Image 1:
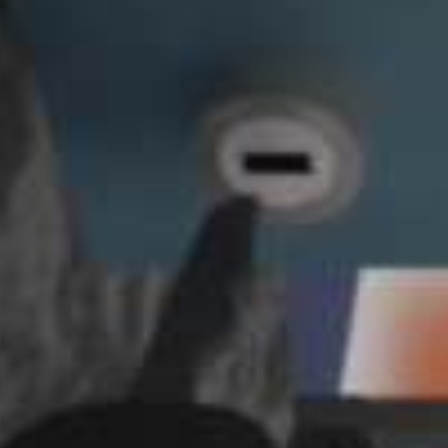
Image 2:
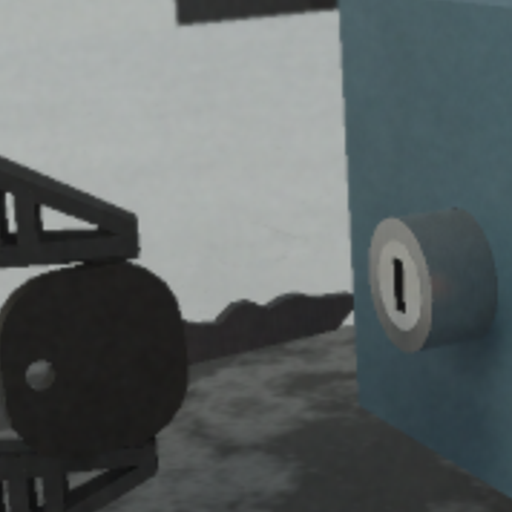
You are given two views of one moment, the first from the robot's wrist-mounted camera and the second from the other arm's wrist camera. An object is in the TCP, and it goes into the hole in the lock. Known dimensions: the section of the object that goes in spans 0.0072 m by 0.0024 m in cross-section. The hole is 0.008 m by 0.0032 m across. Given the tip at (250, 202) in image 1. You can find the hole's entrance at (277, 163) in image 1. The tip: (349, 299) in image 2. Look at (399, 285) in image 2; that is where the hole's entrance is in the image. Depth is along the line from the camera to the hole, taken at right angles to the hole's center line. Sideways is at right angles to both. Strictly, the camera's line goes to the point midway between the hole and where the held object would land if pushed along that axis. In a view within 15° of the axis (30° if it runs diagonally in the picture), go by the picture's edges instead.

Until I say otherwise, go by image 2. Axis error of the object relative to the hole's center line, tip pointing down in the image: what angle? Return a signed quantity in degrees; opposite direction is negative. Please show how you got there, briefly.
Tip at (349, 299)
30 mm back along its center line: (154, 345)
If it were straight, that would be at (152, 334)
The difference has a component of 11.1 px down in the image
At about 7.32 px/mm, that's 11.1 / 7.32 = 1.5 mm
Its tail end leans asin(1.5 / 30) = 3° that way, so its tip points up in the image
=> -3

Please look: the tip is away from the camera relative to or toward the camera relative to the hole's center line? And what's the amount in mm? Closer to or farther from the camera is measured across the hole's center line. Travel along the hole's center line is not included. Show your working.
Image 2: tip at (349, 299), hole at (399, 285)
Image 1: tip at (250, 202), hole at (277, 163)
Let g be the gap along the axis, d the offset away from image 2's camera, and s the offset downward in image 2
s ≈ 0.8 mm
In image 2 it looks 7.4 mm out along the axis: 0.9 g + 0.44 d = 7.4
In image 1 it looks 4.7 mm out along the axis: 0.68 g - 0.59 d + 0.43 s = 4.7
Solving: g = 7.6 mm, d = 1.3 mm
=> 1.3 mm away

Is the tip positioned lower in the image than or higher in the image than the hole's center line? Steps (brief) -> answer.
Tip at (349, 299), hole at (399, 285)
Gap along the axis ≈ 7.5 mm
Pushed straight in, it lands at (396, 291)
Its miss has a component of 5.7 px down in the image
Scale that way ≈ 6.89 px/mm
Offset = 5.7 / 6.89 = 0.8 mm
=> Lower

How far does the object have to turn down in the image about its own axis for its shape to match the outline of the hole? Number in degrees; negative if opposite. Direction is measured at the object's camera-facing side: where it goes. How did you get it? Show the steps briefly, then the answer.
Across its tip, its midline runs from (349, 292) to (350, 307)
Matched to the hole, that would run from (349, 292) to (350, 307)
So it's rolled about 0°
=> 0

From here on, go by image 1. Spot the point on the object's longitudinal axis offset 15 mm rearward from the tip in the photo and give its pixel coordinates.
(206, 311)

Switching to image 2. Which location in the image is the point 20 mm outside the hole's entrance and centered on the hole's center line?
(272, 307)

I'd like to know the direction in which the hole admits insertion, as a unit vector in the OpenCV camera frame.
[0.90, -0.16, 0.40]

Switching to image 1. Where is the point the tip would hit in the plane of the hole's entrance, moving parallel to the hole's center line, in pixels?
(265, 156)

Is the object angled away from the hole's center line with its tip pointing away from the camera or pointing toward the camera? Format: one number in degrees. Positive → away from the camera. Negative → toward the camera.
-2
